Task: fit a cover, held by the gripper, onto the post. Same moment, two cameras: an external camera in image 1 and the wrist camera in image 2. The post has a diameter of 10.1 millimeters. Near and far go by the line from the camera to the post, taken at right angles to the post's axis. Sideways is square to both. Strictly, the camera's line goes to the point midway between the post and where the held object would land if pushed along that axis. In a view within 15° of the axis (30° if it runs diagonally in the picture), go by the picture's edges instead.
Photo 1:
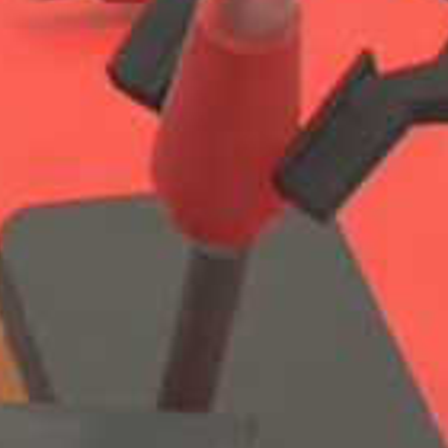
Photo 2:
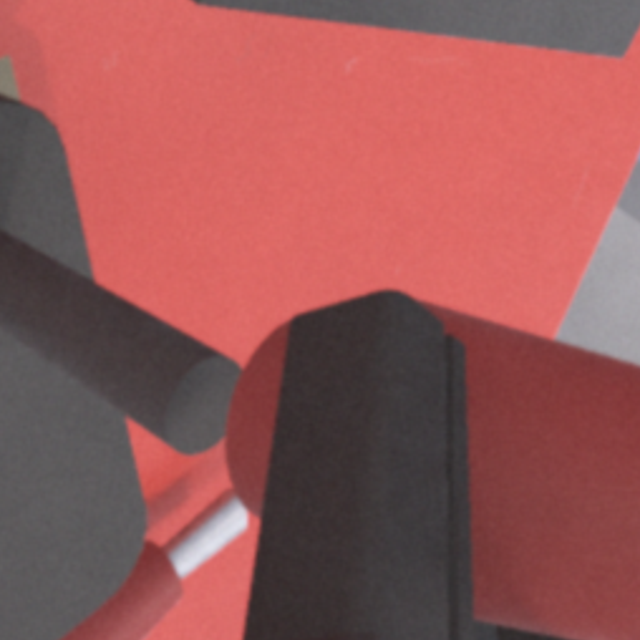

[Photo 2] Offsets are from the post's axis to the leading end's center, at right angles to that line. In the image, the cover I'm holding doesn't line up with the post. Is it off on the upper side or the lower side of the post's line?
upper
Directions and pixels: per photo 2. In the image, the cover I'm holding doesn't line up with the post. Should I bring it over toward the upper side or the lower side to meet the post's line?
lower
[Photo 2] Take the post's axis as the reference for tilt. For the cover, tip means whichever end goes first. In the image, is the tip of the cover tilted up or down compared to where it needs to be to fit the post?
down
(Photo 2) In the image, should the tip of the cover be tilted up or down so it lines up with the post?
up
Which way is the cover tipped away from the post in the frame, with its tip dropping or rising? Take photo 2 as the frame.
dropping
